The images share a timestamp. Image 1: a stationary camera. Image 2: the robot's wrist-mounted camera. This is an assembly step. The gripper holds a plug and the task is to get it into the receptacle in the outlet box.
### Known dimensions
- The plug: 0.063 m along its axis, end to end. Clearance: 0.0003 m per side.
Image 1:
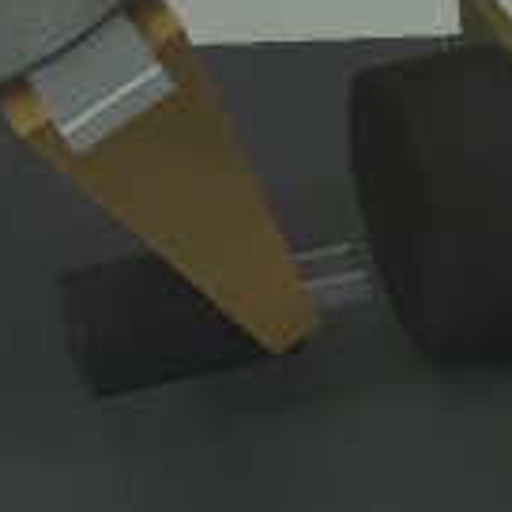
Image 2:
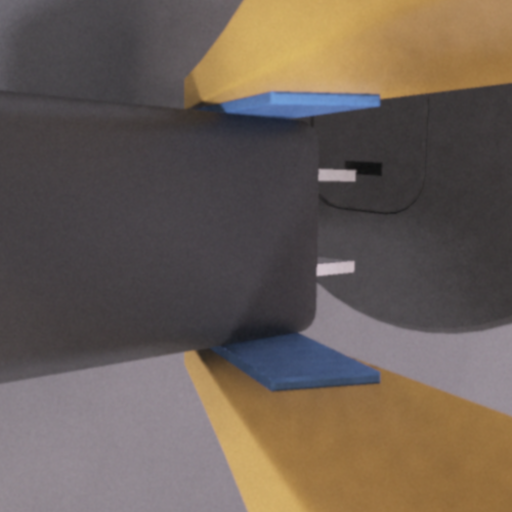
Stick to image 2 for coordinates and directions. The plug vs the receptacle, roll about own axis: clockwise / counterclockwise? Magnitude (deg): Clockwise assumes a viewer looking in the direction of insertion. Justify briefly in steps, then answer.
Across its tip, its midline runs from (336, 269) to (338, 170)
Matched to the receptacle, that would run from (334, 268) to (340, 170)
So it's rolled about 3° counterclockwise
So: counterclockwise, 3°
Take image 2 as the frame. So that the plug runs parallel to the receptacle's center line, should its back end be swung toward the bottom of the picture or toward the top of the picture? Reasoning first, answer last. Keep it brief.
Tip at (337, 219)
50 mm back along its center line: (38, 228)
If it were straight, that would be at (37, 241)
The difference has a component of 13.4 px toward the top of the picture
At about 9.8 px/mm, that's 13.4 / 9.8 = 1.4 mm
Its back end leans asin(1.4 / 50) = 2° that way, so its tip points toward the bottom of the picture
So: down
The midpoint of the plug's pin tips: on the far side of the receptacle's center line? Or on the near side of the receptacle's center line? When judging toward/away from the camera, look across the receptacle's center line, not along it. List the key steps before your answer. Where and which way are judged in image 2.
Image 2: tip at (337, 219), receptacle at (364, 128)
Image 1: tip at (360, 271), receptacle at (401, 248)
Let g be the gap along the axis, d the offset away from image 2's camera, and s the offset downward in image 2
s ≈ 13.8 mm
In image 2 it looks 2.8 mm out along the axis: 0.56 g + 0.82 d - 0.08 s = 2.8
In image 1 it looks 9.9 mm out along the axis: 0.97 g + 0.12 d - 0.21 s = 9.9
Solving: g = 13.8 mm, d = -4.6 mm
So: near side
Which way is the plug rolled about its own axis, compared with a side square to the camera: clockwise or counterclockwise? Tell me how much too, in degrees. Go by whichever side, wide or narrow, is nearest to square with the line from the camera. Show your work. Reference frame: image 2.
Across its tip, its midline runs from (336, 269) to (338, 170)
Square to the camera, that would run from (340, 269) to (334, 170)
So it's rolled about 5° clockwise
So: clockwise, 5°
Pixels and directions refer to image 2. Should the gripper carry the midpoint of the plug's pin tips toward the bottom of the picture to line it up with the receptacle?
no
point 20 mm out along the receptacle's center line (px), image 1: (316, 269)
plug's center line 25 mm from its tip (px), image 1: (249, 296)
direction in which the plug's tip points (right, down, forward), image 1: [0.91, -0.25, 0.33]
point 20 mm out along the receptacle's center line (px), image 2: (282, 124)
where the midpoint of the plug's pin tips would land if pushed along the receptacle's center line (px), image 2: (391, 215)
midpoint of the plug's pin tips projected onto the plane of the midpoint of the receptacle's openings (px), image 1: (419, 256)
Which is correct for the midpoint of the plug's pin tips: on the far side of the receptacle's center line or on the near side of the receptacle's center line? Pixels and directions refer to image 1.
near side
